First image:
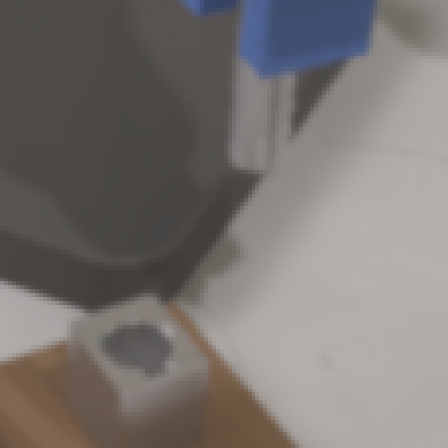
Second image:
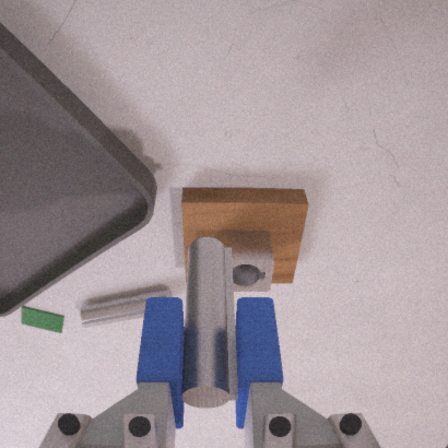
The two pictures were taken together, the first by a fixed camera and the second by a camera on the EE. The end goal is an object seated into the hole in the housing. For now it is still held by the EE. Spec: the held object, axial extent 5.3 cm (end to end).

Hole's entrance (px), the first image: (138,343)
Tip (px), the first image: (258,154)
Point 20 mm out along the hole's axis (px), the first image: (142,259)
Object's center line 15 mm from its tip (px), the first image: (262,92)
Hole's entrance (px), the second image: (245,276)
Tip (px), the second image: (206,250)
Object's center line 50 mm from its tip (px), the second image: (205,387)
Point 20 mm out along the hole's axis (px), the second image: (247,313)
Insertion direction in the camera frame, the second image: [0.00, -0.78, 0.63]
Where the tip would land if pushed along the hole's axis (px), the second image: (207,209)
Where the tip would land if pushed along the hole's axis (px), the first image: (251,244)
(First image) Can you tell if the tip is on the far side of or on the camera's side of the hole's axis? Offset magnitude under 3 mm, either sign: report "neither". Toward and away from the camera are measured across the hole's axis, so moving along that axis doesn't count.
Far side
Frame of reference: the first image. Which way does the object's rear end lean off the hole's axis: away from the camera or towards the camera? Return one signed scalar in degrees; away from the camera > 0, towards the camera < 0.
0
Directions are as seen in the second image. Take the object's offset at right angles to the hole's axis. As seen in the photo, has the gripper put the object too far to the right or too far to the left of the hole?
It has put it too far to the left.
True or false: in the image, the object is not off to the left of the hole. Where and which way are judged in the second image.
False
